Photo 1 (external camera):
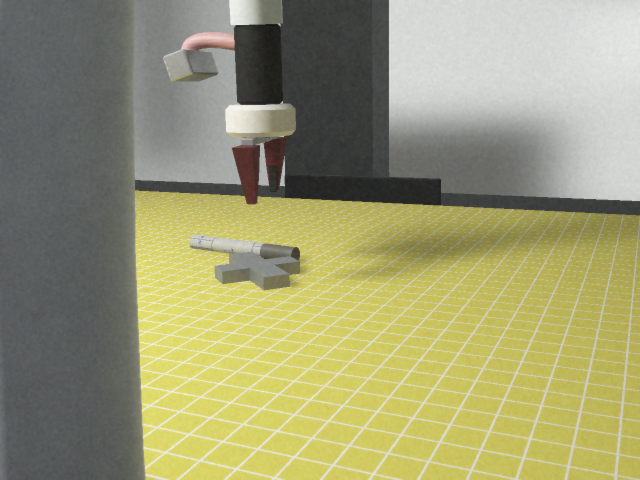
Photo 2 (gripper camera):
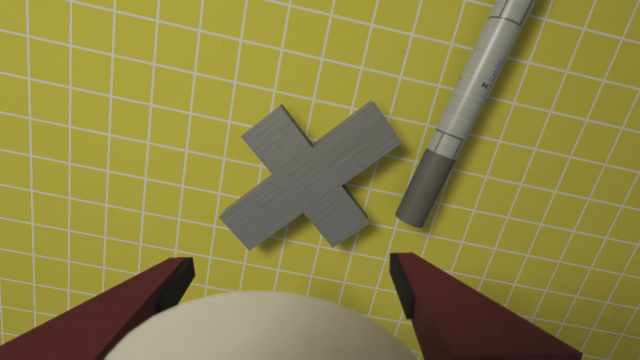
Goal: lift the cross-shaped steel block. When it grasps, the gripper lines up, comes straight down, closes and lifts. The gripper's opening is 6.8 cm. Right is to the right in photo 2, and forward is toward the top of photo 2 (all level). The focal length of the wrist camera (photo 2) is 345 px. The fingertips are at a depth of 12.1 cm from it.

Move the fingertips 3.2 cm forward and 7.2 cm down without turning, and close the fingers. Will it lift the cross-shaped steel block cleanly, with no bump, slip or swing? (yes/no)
no
